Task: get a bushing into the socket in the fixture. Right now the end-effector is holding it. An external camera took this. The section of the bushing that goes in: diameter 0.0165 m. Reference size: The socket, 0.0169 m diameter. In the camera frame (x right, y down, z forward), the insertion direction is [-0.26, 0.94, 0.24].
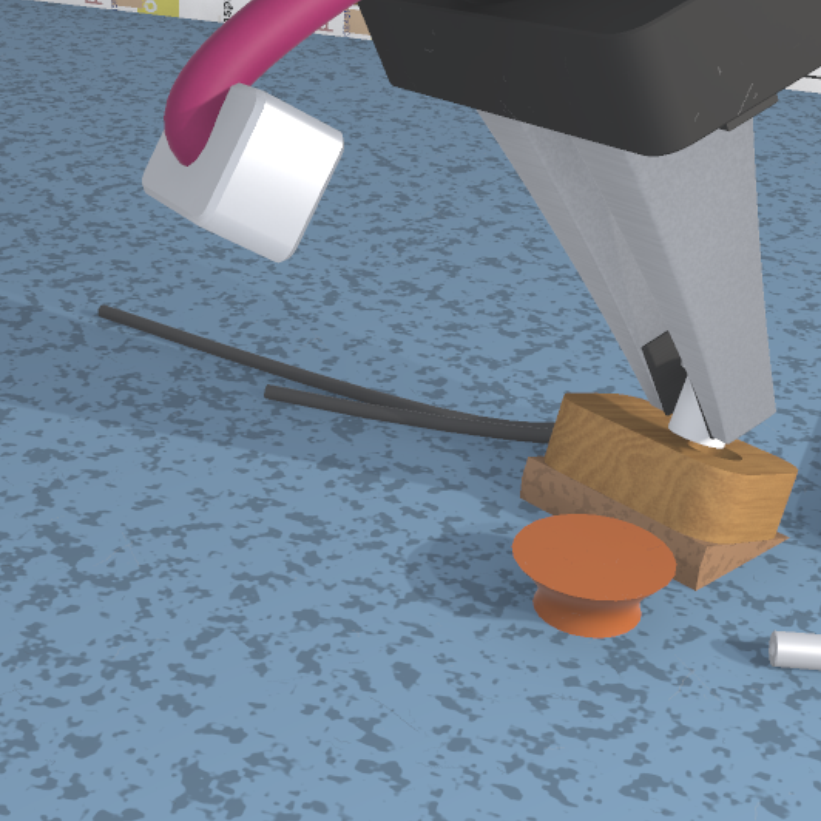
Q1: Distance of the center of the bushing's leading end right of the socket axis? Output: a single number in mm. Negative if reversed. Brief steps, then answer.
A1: Leading end at (695, 436), socket at (713, 449)
Gap along the axis ≈ 3.0 mm
Pushed straight in, it lands at (692, 446)
Its miss has a component of 20.8 px left
Scale that way ≈ 3.59 px/mm
Offset = 20.8 / 3.59 = 5.8 mm
Answer: -5.8

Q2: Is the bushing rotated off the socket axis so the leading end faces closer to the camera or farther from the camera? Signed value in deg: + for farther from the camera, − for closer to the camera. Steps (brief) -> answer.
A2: If it were straight, the bushing would be seen about 79° from end-on
It's seen about 80° from end-on
Its tail end leans 80 - 79 = 1° farther from the camera, so its leading end points closer to the camera
Answer: -1

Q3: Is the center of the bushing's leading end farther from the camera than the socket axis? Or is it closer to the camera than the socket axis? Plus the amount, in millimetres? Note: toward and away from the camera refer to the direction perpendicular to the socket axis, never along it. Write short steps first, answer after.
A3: Leading end at (695, 436), socket at (713, 449)
Gap along the axis ≈ 3.0 mm
Pushed straight in, it lands at (692, 446)
Its miss has a component of 3.6 px closer to the camera
Scale that way ≈ 0.71 px/mm
Offset = 3.6 / 0.71 = 5.1 mm
Answer: 5.1 mm closer

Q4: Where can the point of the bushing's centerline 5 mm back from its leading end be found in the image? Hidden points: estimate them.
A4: (702, 420)

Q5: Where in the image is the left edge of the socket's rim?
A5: (685, 440)

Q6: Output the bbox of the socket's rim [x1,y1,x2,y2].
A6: [685, 438, 742, 460]

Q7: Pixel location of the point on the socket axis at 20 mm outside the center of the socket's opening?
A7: (735, 384)

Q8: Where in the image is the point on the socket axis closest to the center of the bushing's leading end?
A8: (716, 439)
